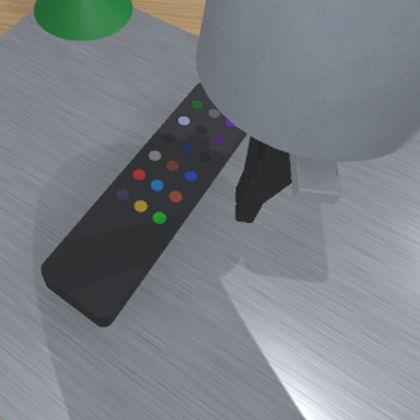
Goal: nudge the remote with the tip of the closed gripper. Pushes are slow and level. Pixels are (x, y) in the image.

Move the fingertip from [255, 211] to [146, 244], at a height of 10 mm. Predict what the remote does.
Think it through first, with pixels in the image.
In the image, it goes mostly left.
The center of mass is at [159, 188].
The push's line passes below the center of mass.
Pushing left, below the center of mass, turns it clockwise.
Answer: It slides, and turns clockwise by about 10° (seen from above).
